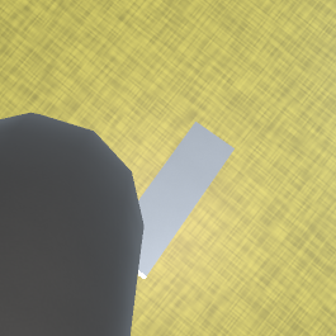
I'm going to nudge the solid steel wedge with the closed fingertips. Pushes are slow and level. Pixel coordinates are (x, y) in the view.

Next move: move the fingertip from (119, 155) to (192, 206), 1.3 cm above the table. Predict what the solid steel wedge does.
It slides, and turns clockwise by about 40° (seen from above).
